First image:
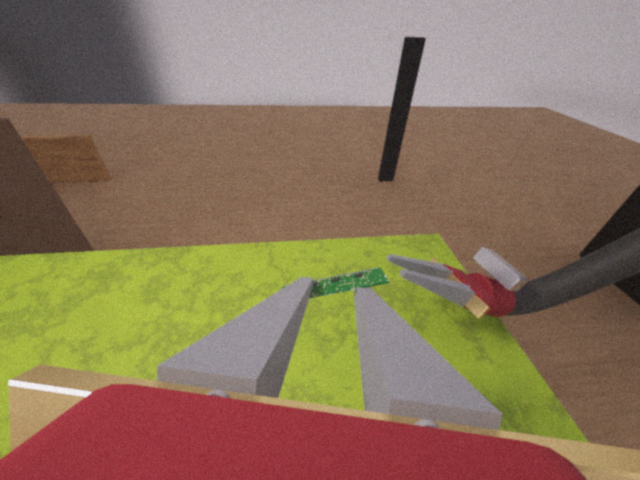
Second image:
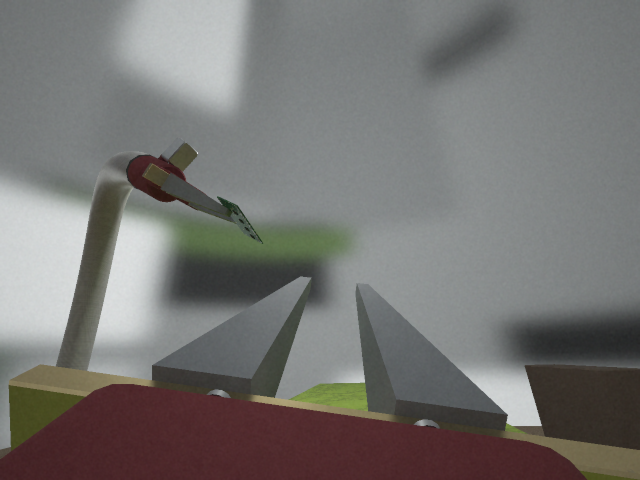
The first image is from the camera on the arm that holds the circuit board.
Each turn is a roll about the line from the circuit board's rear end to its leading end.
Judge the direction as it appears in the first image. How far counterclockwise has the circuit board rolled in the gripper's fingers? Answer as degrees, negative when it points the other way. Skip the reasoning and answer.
+18.0
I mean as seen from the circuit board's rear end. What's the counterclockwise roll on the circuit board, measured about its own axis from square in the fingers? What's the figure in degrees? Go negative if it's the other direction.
+18.0
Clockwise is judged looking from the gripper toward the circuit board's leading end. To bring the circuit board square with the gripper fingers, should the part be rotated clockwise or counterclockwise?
Clockwise
